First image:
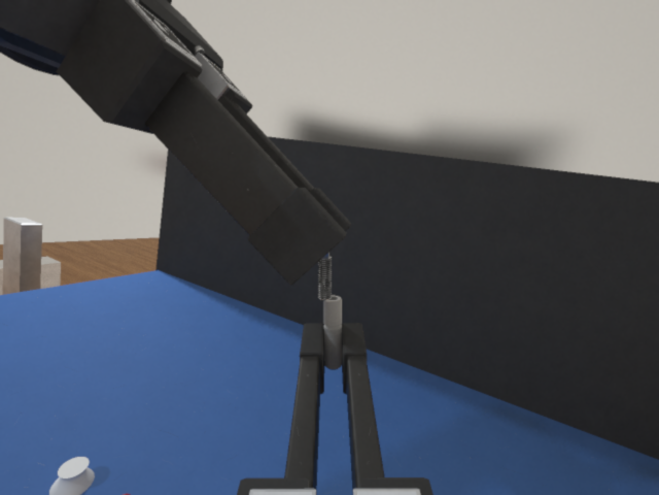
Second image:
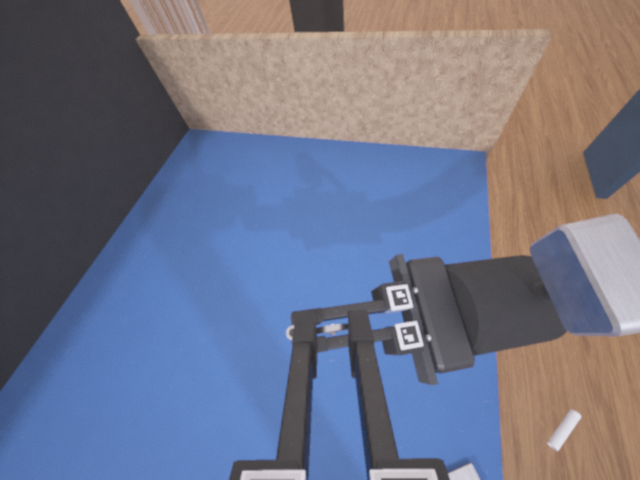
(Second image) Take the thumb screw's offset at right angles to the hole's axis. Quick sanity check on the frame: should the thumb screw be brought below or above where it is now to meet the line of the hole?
Below

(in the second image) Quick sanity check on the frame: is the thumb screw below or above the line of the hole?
Above

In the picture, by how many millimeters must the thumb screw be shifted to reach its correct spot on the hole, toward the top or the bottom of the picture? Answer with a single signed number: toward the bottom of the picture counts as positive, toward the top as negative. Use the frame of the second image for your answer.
+0.9 mm

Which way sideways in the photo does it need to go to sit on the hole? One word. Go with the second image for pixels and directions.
left

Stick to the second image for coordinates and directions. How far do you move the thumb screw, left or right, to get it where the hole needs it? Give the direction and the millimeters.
25.1 mm left

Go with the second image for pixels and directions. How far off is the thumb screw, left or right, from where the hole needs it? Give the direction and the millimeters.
25.1 mm right
